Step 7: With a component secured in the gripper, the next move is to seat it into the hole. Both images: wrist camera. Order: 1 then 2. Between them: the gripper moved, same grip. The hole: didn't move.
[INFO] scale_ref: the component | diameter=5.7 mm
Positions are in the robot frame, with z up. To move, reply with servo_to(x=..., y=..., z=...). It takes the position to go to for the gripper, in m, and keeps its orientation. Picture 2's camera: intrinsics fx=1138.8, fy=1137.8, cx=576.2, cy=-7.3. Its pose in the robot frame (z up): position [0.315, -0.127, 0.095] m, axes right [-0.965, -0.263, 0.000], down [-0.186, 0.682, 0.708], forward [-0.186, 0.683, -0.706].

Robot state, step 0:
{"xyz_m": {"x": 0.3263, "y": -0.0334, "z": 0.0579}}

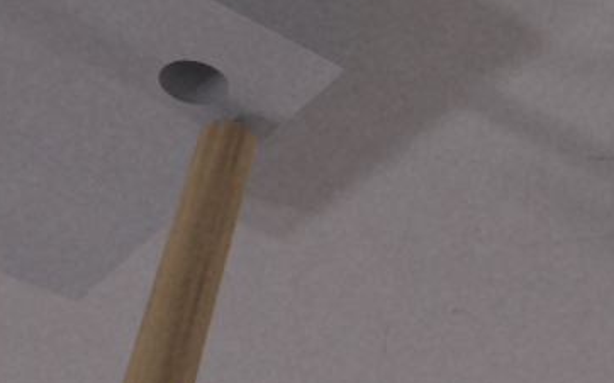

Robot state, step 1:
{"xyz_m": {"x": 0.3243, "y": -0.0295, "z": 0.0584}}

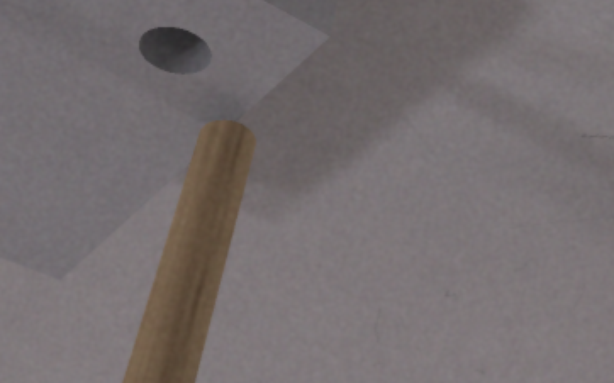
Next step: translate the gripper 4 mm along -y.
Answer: servo_to(x=0.3243, y=-0.0335, z=0.0584)

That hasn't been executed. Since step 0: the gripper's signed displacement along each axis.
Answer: {"x": -0.0020, "y": 0.0039, "z": 0.0005}

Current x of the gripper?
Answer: 0.3243 m
